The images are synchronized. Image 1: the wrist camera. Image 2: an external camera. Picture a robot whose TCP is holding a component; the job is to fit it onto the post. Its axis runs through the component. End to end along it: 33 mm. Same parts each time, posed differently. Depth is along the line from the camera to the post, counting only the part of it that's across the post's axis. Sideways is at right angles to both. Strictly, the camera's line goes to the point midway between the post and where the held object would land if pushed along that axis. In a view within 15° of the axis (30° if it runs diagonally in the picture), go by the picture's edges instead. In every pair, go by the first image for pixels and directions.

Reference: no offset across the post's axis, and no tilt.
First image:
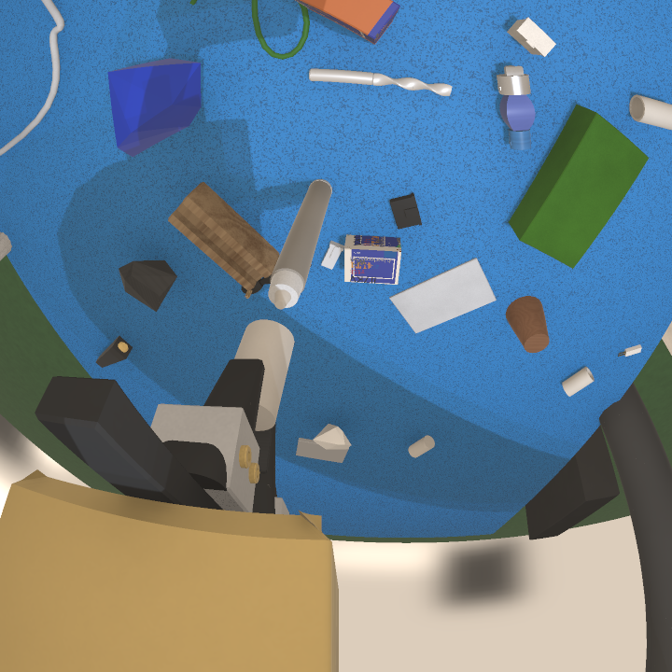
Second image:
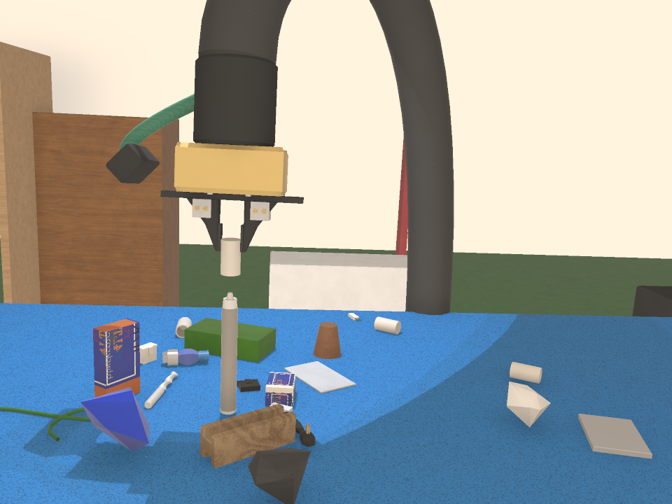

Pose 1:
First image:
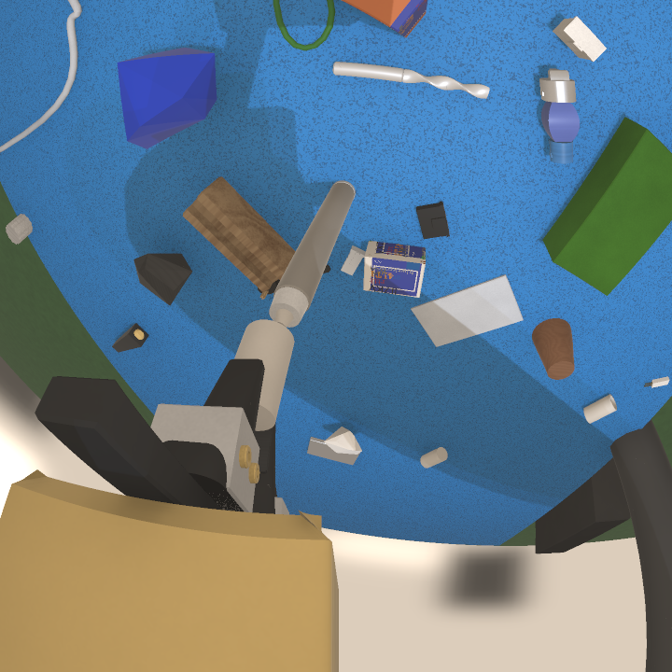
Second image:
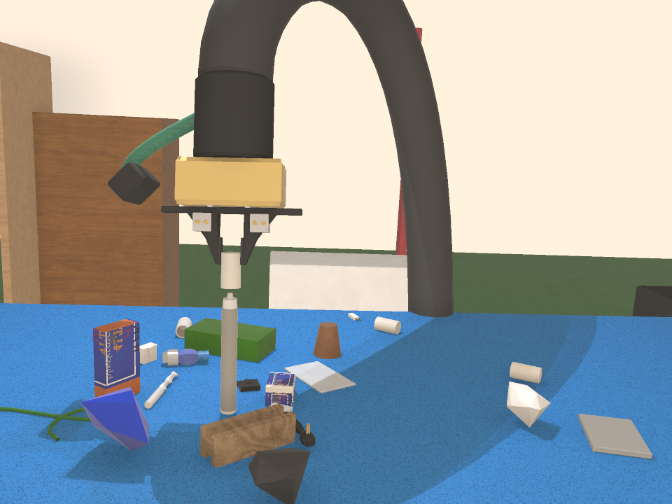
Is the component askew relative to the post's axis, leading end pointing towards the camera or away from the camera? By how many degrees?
4° away
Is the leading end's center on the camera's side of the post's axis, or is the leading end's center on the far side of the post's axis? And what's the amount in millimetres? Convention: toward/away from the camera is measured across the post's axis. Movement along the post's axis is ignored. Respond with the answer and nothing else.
2 mm to the far side
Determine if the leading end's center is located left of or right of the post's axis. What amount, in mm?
2 mm left
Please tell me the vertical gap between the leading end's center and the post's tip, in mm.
5

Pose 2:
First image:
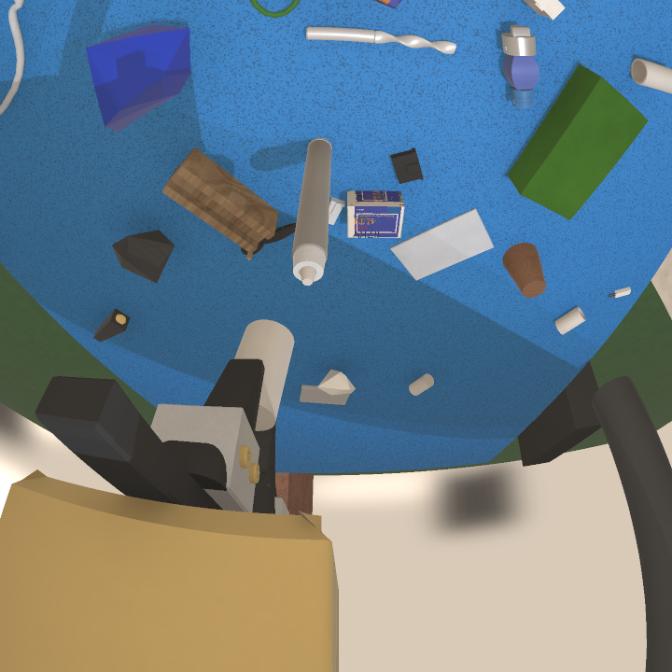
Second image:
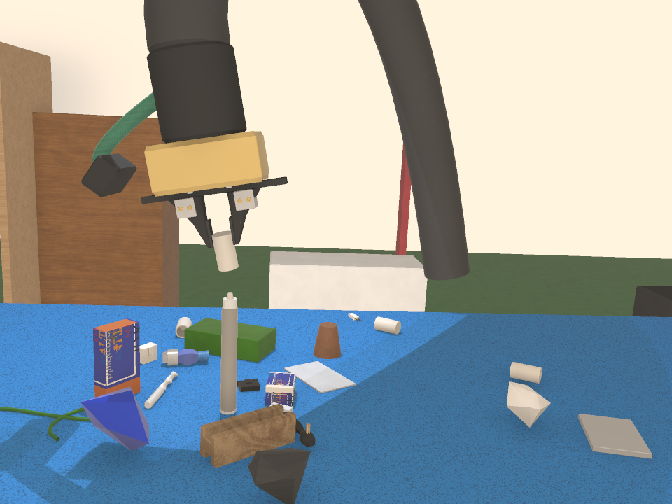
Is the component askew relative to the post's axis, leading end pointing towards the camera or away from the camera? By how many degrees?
10° away
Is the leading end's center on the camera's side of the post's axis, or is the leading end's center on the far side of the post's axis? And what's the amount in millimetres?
3 mm to the far side
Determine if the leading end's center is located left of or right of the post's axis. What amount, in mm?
12 mm left
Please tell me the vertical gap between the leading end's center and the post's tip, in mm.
26

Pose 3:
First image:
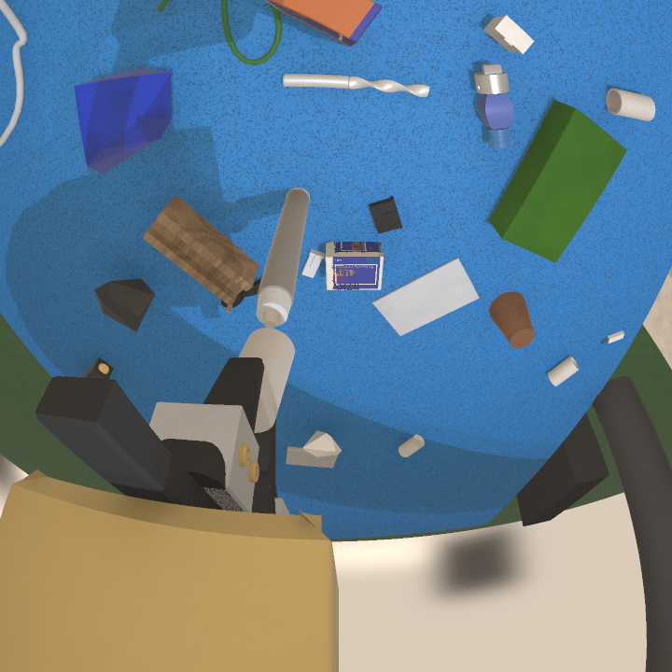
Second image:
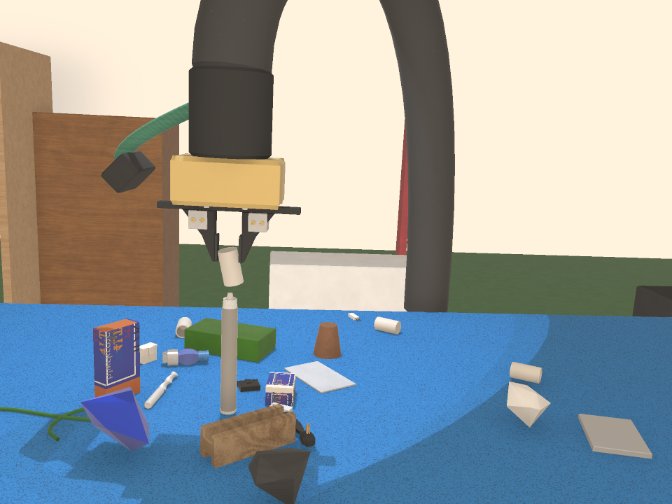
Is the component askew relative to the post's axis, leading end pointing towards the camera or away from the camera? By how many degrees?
10° away
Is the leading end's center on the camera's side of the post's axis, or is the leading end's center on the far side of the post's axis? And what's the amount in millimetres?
3 mm to the far side
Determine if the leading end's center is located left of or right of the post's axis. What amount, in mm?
2 mm right
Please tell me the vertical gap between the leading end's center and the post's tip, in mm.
9

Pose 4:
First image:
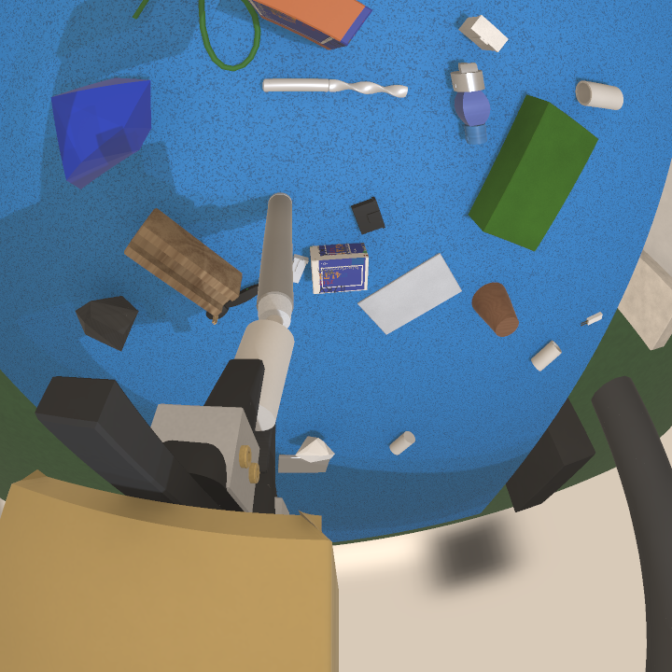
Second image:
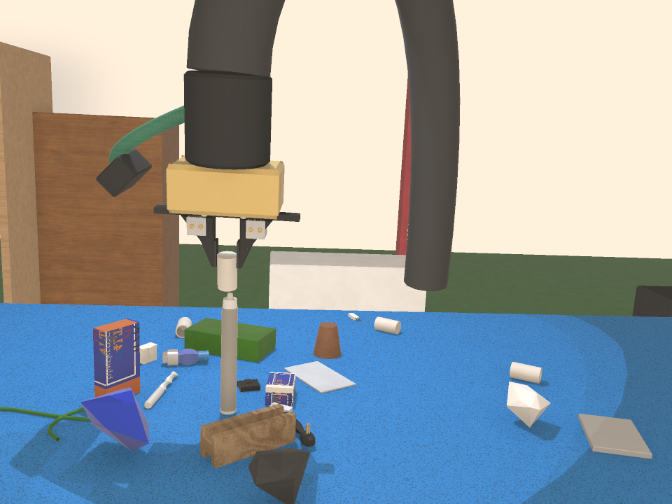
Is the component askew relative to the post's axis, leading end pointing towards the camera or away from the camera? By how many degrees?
3° towards
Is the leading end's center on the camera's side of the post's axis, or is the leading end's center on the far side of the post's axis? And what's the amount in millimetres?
2 mm to the camera's side
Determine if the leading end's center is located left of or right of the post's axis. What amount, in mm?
2 mm left
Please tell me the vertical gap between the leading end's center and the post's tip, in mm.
5
